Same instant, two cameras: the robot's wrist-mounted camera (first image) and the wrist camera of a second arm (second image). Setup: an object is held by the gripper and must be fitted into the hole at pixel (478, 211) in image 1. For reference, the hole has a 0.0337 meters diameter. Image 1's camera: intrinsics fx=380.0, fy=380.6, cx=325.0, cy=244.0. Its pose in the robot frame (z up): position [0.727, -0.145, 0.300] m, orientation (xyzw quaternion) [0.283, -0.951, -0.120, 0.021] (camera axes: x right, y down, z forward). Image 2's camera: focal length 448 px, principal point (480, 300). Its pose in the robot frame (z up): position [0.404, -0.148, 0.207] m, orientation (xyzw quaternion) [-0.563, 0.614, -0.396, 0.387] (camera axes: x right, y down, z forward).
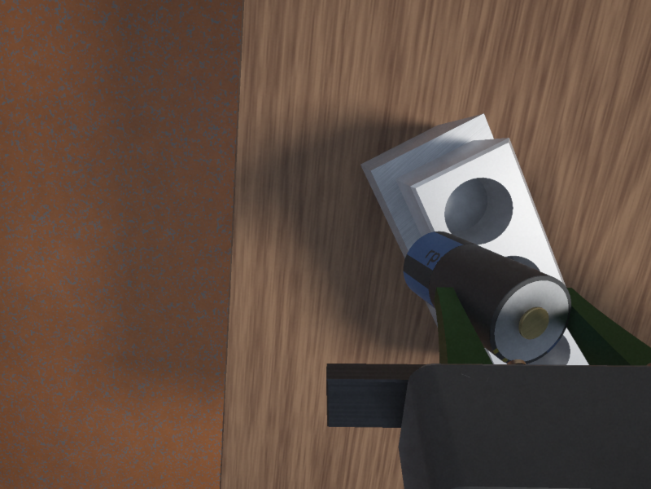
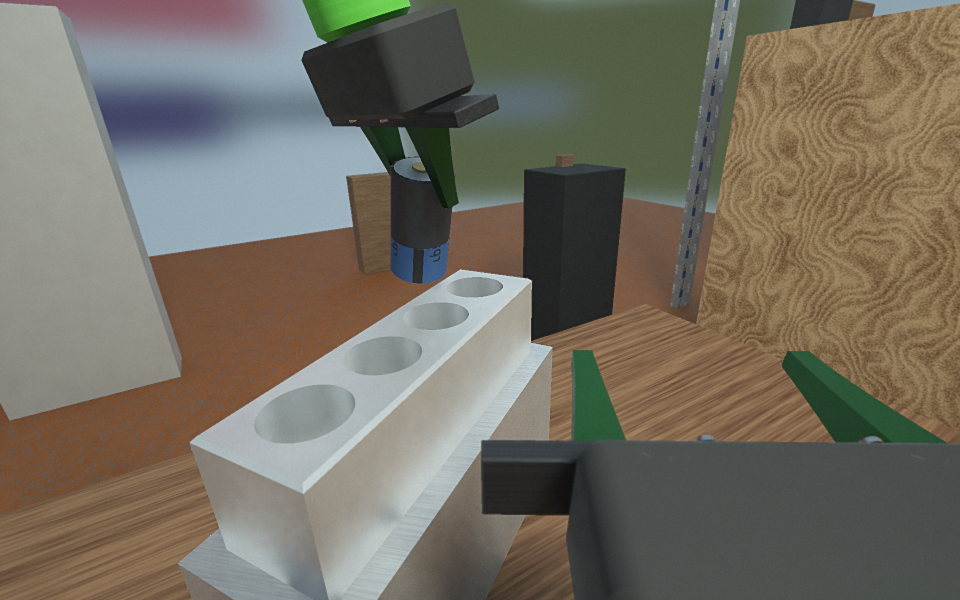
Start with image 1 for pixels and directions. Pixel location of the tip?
(433, 264)
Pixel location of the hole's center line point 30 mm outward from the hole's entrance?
(504, 223)
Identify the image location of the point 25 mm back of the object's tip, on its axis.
(465, 283)
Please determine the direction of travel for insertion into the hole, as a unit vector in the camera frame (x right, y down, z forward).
[0.03, -0.24, 0.97]
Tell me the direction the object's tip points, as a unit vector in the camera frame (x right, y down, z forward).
[-0.28, -0.27, 0.92]
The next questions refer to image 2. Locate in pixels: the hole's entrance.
(474, 286)
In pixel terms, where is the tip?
(418, 267)
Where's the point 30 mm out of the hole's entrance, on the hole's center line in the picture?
(472, 237)
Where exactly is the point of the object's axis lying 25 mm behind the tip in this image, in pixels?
(420, 230)
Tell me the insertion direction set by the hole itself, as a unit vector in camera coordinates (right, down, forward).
[0.03, 0.92, 0.39]
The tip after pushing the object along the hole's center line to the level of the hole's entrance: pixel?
(420, 285)
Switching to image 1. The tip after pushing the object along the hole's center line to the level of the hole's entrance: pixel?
(428, 257)
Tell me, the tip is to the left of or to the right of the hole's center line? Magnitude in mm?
Left, 23.2 mm
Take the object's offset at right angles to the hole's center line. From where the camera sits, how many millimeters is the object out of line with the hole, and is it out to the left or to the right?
23.2 mm, to the left
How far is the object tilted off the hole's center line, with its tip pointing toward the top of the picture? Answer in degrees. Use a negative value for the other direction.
+2.3
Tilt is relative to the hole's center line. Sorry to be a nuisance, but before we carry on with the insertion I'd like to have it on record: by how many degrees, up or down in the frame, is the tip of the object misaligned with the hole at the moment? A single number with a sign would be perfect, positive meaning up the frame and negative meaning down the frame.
+2.3°
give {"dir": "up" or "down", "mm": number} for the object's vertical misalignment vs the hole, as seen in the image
{"dir": "down", "mm": 23.7}
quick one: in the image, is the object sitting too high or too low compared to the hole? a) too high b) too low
b
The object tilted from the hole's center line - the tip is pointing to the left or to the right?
Left
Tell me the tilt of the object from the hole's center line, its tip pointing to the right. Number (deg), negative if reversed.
-17.6
